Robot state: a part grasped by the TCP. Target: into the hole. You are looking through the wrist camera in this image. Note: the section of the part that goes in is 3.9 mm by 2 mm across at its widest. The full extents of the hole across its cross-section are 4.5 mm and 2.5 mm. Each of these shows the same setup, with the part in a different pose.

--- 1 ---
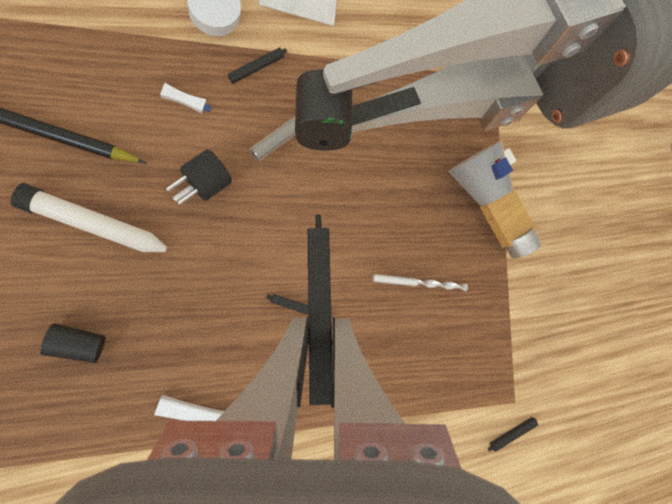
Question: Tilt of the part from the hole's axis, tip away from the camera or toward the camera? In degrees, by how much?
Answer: Away, 1°
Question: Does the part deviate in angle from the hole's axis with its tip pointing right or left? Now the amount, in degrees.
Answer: Left, 2°
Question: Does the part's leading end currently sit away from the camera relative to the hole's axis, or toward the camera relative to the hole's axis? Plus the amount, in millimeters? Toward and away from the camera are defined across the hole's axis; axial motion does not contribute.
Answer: 0 mm
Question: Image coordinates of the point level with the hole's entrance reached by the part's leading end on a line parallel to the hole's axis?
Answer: x=320, y=142

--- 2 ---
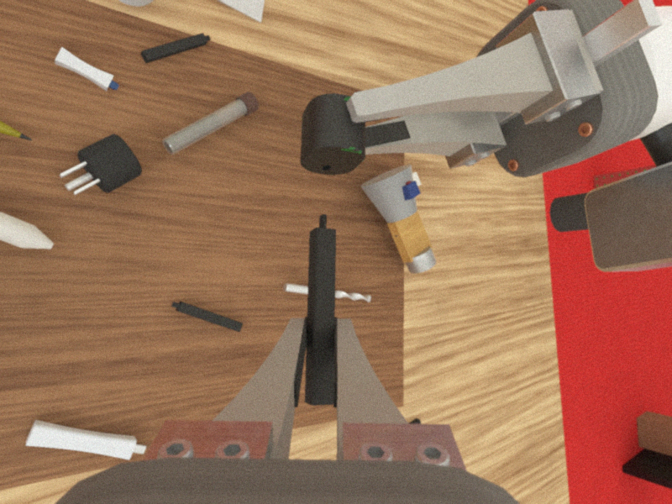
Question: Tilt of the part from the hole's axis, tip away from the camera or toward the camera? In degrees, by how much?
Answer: 0°
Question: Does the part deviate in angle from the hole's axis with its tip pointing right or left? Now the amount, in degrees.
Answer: 0°
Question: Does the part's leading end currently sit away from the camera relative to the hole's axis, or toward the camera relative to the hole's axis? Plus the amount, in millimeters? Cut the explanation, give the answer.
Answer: Away, 3 mm
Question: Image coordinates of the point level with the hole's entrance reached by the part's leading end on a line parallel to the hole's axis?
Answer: x=324, y=171
